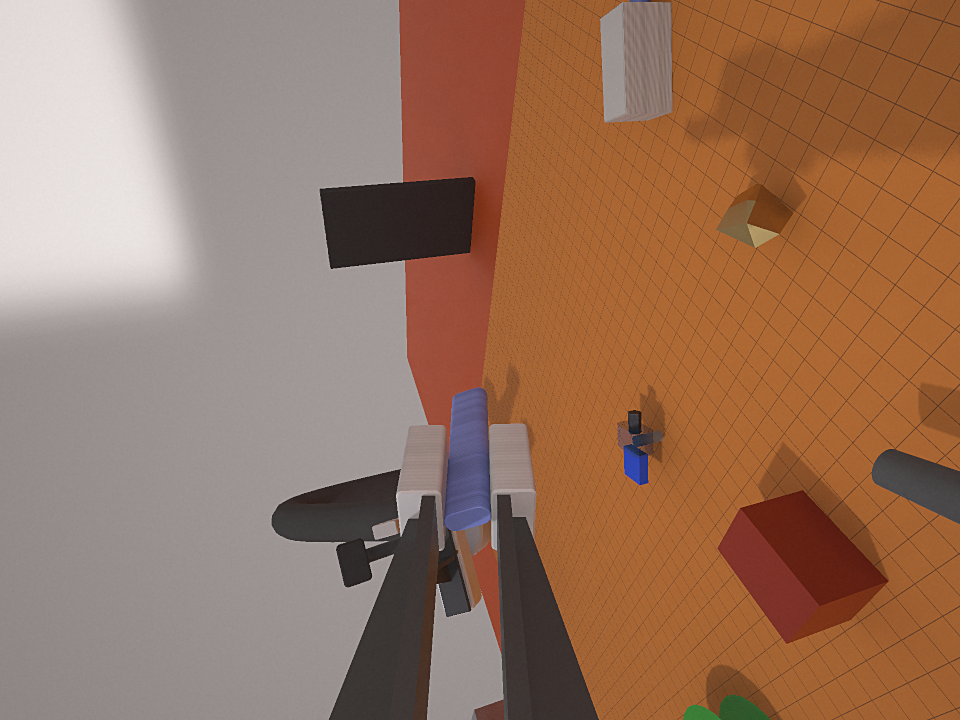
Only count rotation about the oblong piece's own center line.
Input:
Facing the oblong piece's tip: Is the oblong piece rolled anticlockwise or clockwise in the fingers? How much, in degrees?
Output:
19 deg clockwise

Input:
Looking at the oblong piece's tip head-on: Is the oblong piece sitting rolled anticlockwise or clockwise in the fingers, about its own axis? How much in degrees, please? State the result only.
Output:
19 deg clockwise

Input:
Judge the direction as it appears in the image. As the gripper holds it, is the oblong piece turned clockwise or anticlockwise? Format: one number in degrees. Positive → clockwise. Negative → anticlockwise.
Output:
-19
